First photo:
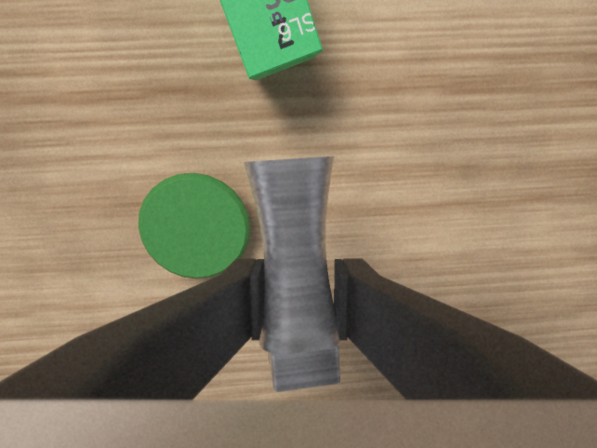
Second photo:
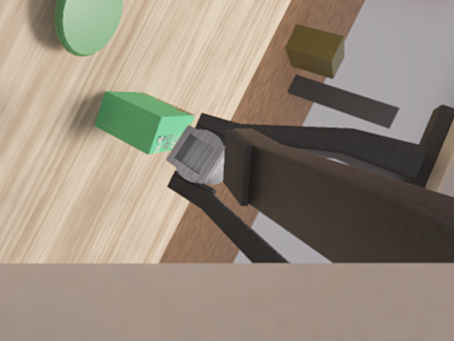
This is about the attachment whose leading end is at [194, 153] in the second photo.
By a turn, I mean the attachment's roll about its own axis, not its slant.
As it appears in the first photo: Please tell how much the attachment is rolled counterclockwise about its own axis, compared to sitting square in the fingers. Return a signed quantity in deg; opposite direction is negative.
8.8

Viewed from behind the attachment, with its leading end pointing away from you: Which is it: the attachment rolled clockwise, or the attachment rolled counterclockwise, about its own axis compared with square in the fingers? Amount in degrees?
8.8 degrees counterclockwise
